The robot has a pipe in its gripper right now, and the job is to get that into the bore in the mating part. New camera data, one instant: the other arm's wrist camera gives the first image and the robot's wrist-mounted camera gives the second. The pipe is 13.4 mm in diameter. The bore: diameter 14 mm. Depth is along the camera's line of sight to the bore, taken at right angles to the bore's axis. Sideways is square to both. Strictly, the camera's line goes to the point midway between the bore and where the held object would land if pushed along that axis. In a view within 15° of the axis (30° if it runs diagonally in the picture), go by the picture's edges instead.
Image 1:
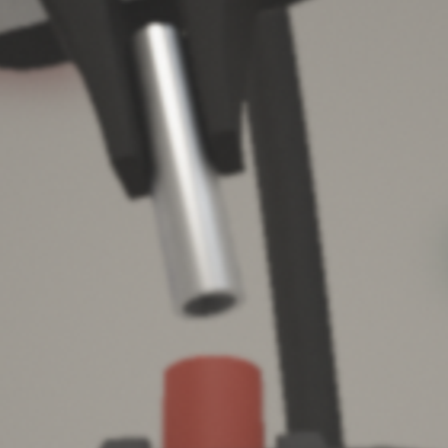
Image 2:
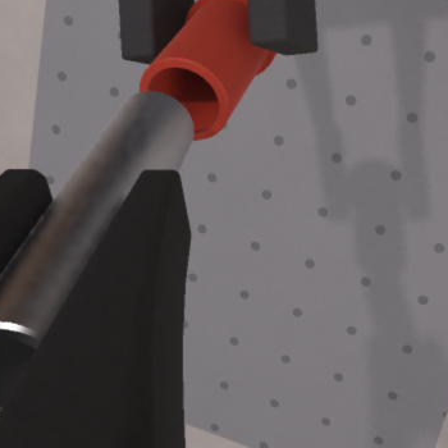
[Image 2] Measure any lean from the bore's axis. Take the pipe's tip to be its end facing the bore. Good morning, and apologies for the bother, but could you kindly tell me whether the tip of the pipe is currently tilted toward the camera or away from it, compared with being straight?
Away
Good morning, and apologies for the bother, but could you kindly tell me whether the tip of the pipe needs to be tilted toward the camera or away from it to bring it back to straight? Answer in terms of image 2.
Toward
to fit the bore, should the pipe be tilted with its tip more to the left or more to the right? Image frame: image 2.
right
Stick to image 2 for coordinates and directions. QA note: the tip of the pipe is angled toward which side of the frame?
Left
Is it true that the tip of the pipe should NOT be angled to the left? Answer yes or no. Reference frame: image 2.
yes
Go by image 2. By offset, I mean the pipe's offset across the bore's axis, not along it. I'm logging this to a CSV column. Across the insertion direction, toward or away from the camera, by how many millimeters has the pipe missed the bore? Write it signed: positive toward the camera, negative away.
2
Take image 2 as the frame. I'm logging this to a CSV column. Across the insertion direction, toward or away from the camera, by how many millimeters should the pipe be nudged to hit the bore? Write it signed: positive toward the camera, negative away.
-2
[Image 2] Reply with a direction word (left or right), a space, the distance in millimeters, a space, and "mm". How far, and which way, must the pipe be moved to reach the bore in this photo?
right 1 mm
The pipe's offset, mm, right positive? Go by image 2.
-1 mm
